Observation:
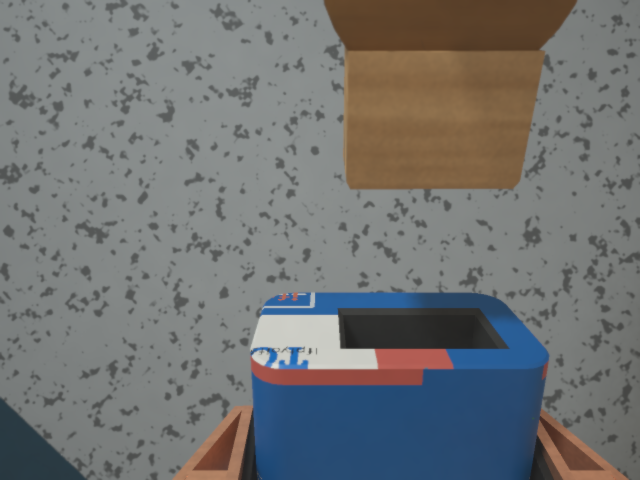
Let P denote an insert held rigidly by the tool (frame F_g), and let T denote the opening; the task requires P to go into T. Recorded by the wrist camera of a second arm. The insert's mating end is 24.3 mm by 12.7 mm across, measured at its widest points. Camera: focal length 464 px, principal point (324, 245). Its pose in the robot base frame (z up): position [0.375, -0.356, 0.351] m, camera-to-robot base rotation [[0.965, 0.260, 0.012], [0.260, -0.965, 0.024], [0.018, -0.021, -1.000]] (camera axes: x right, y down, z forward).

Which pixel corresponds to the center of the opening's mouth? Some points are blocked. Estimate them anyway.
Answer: (416, 326)

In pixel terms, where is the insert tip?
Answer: (423, 175)

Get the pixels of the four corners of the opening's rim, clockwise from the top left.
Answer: (343, 310), (475, 310), (501, 345), (346, 345)

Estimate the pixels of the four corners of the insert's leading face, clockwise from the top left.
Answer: (346, 164), (486, 163), (513, 188), (350, 189)

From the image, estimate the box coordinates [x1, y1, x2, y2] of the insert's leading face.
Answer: [346, 163, 513, 189]

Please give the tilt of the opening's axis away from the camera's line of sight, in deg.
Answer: 63.5°

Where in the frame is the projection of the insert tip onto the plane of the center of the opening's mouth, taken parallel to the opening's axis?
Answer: (413, 331)

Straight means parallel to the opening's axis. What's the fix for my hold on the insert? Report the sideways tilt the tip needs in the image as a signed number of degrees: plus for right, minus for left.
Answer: 1.8°

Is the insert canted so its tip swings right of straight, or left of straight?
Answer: Left

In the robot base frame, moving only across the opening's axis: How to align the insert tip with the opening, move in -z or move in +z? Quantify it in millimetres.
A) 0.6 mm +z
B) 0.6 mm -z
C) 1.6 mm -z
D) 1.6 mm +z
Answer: C

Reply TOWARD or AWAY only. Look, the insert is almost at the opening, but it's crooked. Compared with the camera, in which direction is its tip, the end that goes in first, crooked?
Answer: AWAY

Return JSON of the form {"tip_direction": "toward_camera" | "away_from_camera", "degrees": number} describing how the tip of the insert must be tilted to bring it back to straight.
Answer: {"tip_direction": "toward_camera", "degrees": 9.7}

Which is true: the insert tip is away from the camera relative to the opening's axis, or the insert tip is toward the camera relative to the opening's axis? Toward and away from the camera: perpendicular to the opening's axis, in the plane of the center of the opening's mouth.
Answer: Toward

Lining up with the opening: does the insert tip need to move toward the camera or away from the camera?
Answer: Away

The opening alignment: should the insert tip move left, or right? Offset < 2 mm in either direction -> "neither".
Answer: neither

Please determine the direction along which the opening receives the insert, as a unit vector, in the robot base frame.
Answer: [0.25, -0.91, -0.31]

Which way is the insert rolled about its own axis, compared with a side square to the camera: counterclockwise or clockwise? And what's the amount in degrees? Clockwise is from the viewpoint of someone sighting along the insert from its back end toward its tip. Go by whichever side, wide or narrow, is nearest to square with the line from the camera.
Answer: Counterclockwise, 12.4°

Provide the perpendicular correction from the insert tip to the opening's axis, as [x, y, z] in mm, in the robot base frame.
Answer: [0.6, 0.7, -1.6]

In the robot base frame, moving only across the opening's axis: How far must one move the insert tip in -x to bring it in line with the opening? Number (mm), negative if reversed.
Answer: -0.6

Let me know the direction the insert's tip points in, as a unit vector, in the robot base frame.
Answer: [0.24, -0.85, -0.47]
